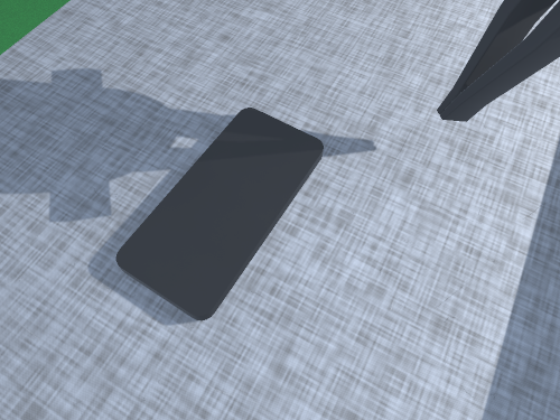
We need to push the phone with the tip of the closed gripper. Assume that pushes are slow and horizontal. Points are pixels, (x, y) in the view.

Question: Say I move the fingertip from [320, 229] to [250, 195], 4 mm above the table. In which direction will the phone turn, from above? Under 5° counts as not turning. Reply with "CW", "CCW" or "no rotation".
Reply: CCW
